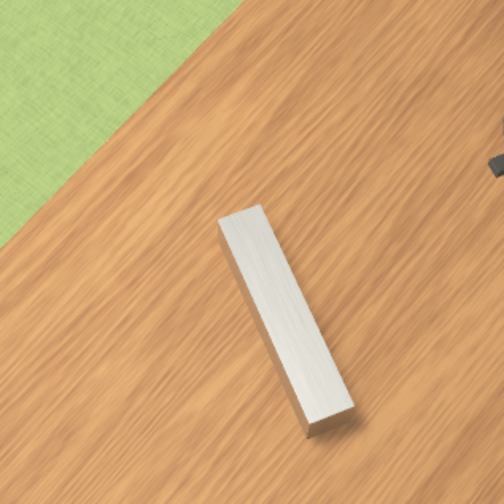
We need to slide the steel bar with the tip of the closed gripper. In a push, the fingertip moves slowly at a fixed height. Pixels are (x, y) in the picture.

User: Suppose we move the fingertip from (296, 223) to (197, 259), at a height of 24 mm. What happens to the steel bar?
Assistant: It slides, and turns counterclockwise by about 35° (seen from above).
